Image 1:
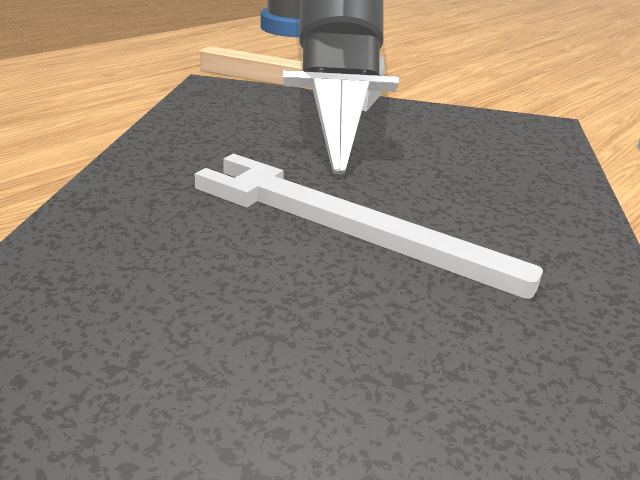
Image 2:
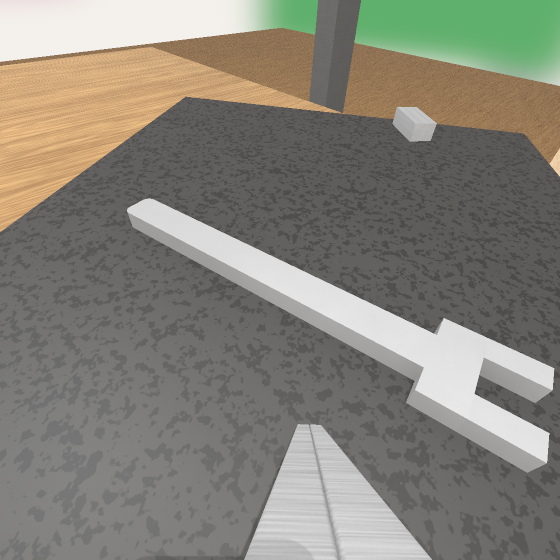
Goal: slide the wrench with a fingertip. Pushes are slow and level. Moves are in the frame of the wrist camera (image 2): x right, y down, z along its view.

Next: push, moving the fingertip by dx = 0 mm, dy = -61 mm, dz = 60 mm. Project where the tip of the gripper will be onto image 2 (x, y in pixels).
[298, 277]

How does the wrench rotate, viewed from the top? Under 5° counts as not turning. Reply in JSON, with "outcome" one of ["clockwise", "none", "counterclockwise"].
{"outcome": "none"}

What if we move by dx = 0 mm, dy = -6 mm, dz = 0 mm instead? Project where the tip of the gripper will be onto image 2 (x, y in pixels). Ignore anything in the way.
[308, 419]
